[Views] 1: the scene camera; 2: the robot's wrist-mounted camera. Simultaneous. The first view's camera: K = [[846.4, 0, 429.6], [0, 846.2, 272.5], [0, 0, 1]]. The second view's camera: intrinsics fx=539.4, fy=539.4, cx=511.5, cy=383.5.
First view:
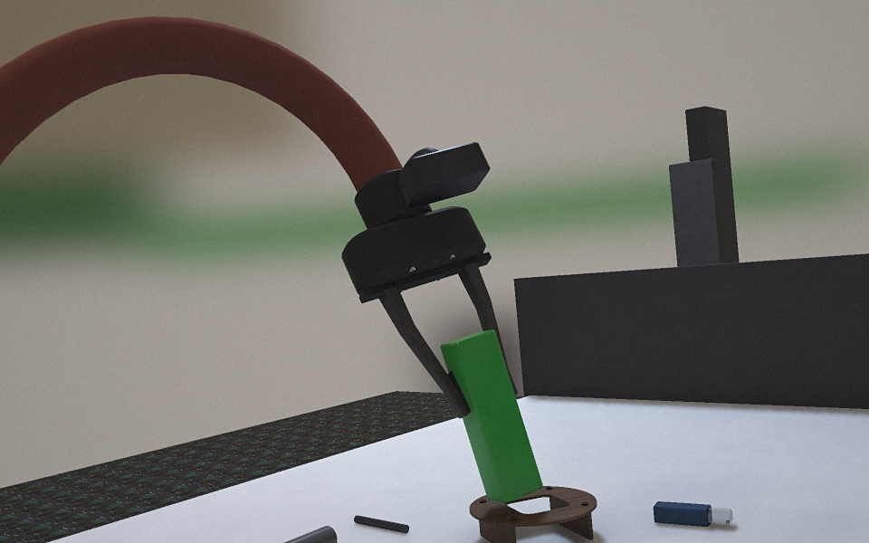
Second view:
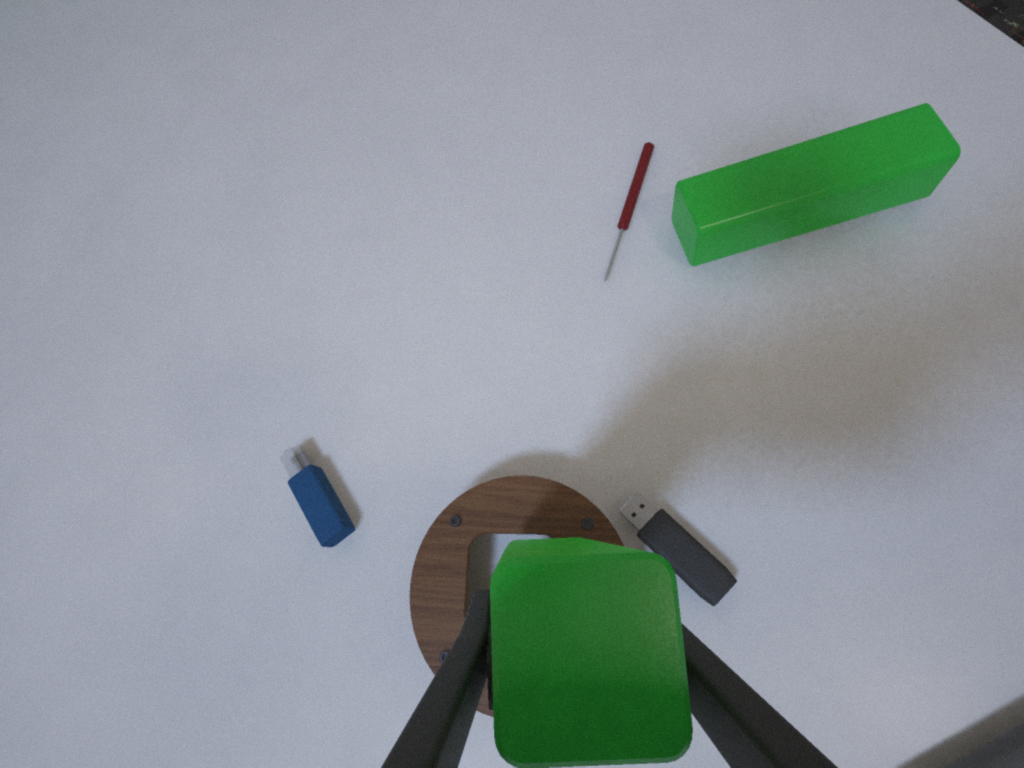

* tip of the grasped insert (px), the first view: (515,492)
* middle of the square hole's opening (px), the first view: (537,503)
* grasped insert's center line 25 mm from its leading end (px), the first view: (504,459)
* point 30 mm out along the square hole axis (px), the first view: (533,462)
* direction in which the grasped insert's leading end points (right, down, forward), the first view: [0.30, 0.95, -0.01]
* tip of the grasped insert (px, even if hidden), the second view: (549,583)
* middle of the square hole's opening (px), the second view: (511,582)
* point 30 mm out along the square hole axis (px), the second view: (495,581)
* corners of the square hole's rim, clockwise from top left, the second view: (469,532), (559,534), (558,636), (463,630)
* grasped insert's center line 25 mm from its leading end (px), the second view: (553,591)
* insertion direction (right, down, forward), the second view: [0.20, 0.34, 0.92]
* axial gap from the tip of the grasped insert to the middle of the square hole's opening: 11 mm
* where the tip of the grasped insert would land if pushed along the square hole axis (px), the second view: (553,583)
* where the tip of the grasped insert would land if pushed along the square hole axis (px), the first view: (516,507)
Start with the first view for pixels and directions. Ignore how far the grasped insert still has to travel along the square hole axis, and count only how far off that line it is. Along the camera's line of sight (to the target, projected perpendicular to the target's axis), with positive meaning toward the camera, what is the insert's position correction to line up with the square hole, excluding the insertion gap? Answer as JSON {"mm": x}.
{"mm": -7}
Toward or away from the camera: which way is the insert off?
Toward the camera
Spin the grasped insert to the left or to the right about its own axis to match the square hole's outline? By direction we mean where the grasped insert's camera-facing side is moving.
left
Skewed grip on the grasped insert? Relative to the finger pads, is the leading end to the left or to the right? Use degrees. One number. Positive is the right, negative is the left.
0
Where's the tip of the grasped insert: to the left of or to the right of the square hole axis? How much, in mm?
15 mm left
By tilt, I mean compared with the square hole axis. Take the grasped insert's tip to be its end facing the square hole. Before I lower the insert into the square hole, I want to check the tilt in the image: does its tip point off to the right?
Yes
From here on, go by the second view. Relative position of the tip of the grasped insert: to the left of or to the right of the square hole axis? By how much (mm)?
17 mm right
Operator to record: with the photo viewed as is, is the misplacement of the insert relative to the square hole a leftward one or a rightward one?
Rightward
